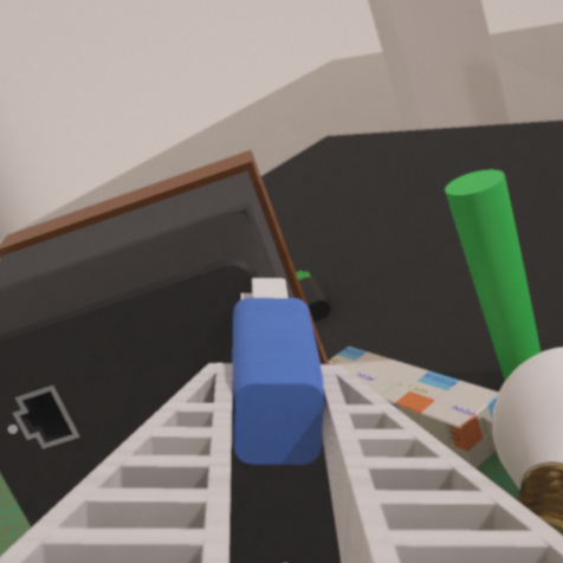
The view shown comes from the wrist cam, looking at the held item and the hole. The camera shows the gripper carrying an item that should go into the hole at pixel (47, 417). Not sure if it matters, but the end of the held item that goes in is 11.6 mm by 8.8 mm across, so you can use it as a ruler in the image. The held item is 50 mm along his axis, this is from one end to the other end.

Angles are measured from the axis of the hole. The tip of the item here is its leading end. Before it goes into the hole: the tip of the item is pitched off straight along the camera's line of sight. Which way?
Away from the lens
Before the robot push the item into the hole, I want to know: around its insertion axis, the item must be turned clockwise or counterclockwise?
Counterclockwise
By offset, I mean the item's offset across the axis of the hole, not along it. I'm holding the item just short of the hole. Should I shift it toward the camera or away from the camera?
I should shift it away from the camera.
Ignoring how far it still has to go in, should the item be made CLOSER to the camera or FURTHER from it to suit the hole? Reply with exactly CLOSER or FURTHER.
FURTHER
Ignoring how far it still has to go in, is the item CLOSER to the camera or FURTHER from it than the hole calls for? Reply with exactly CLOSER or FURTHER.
CLOSER
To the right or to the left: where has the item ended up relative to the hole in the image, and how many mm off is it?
To the right, 41 mm
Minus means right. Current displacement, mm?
-41 mm
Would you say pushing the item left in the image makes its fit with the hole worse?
No
